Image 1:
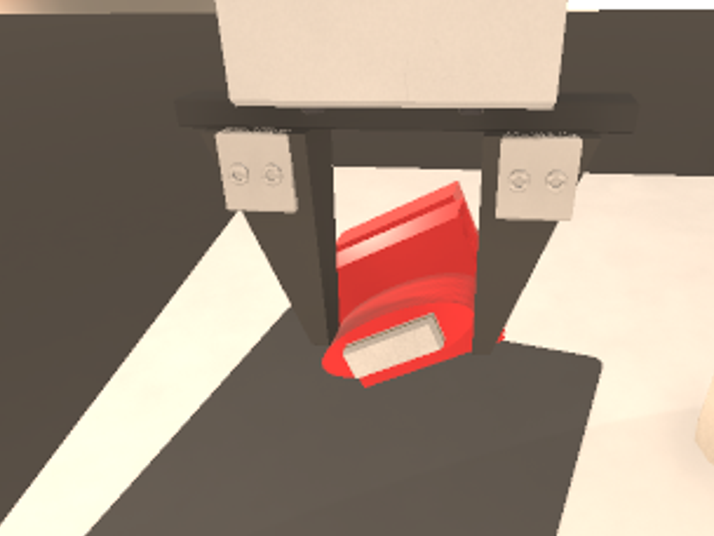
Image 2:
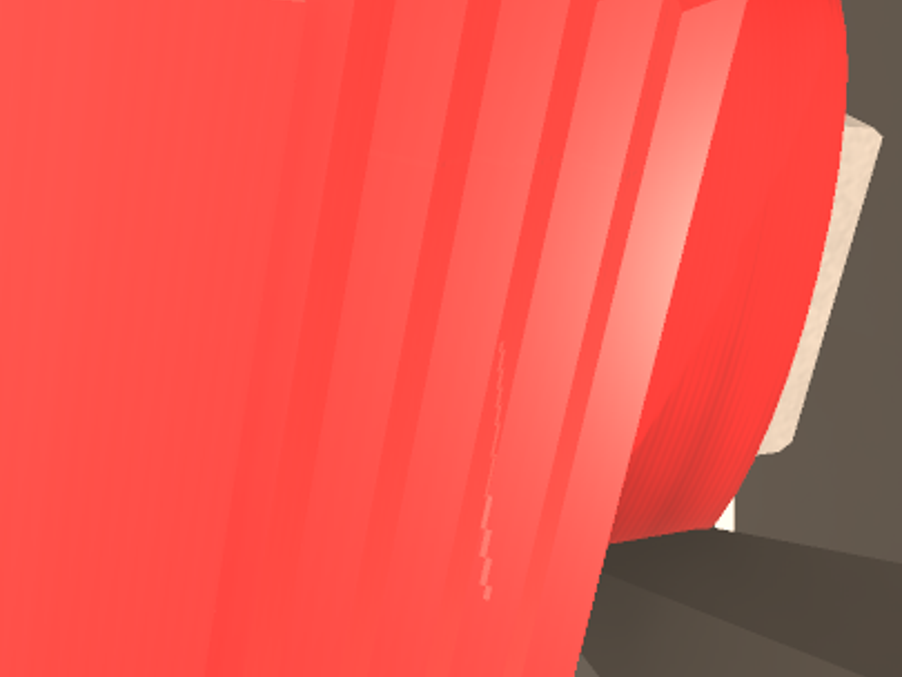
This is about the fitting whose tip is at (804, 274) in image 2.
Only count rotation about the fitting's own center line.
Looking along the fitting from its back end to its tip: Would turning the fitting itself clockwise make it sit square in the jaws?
no
